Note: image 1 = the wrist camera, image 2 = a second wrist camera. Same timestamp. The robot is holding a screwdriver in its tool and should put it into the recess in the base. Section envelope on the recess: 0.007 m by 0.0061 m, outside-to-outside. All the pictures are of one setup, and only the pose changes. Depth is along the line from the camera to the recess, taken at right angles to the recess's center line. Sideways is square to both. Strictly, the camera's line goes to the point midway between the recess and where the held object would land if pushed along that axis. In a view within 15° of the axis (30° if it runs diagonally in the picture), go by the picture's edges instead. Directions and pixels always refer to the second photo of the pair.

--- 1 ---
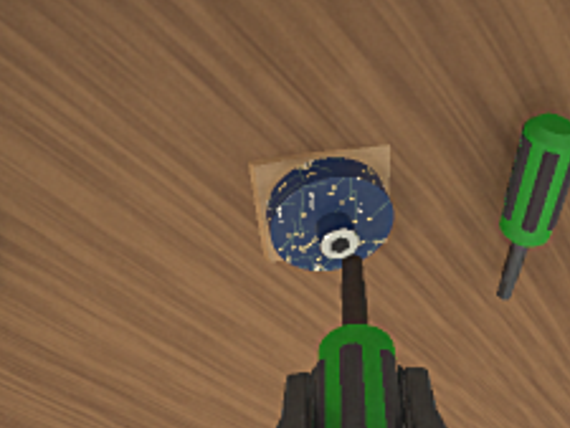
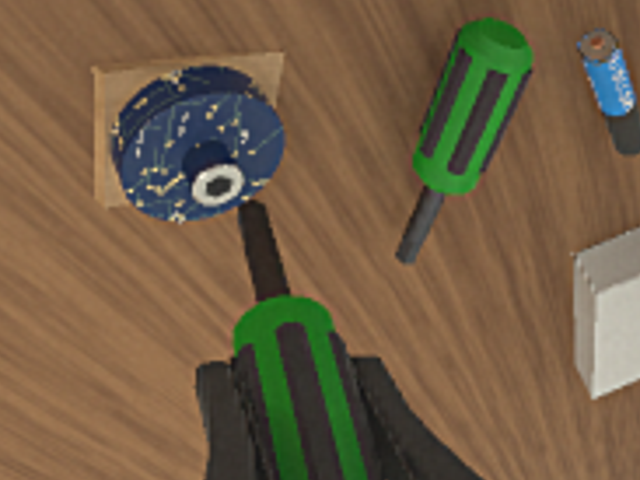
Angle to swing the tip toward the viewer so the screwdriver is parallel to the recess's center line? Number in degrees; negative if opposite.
+11.6
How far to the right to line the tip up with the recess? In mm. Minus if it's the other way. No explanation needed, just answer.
-3.9
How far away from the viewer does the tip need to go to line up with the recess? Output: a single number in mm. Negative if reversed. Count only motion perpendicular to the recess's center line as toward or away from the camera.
+9.1
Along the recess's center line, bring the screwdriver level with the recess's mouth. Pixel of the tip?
[222, 153]

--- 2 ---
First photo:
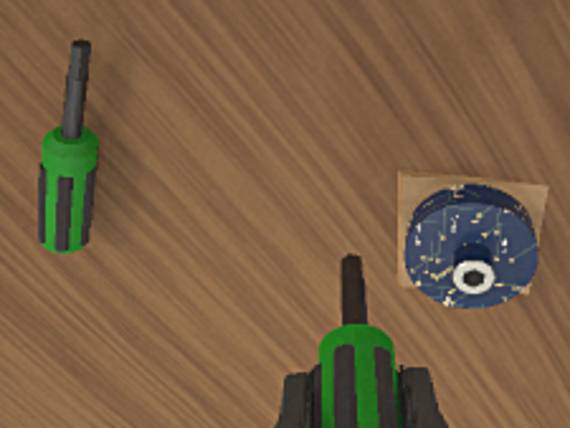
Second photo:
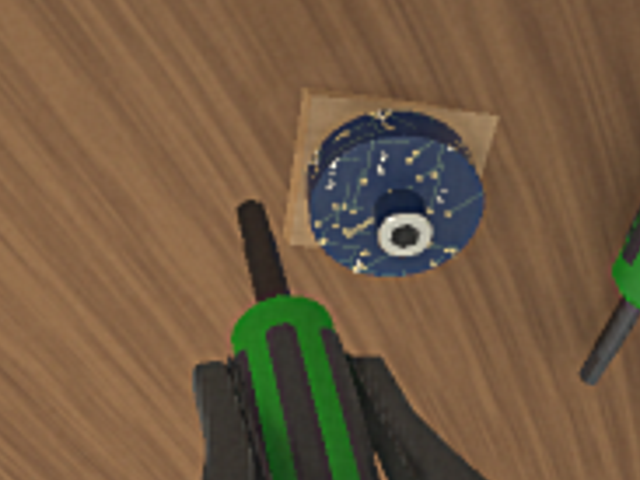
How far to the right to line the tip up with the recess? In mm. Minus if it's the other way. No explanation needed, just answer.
+31.0
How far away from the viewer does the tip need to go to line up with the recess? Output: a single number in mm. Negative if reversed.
+14.4
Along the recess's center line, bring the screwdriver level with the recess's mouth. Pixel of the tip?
[249, 202]

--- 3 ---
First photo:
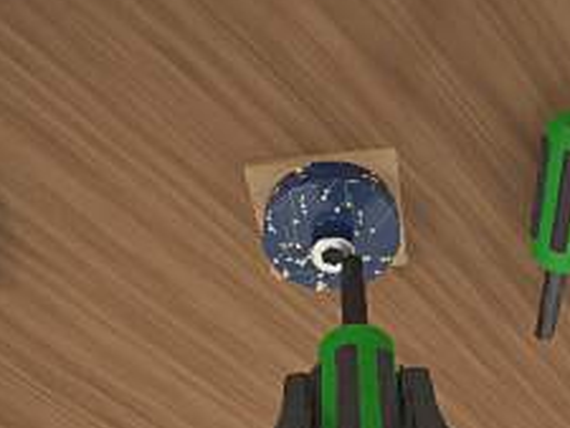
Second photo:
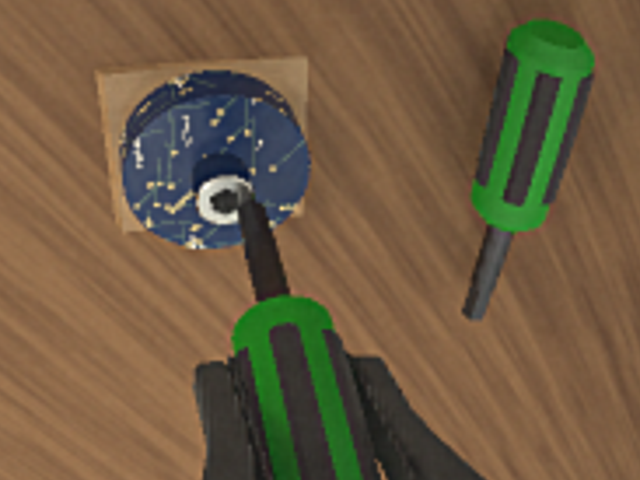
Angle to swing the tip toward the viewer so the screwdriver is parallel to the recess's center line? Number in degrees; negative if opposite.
0.0
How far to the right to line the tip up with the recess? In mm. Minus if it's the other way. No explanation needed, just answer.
-4.3
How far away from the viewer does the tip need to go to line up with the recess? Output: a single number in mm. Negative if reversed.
-3.4
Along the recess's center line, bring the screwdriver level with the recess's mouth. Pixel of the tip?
[250, 209]
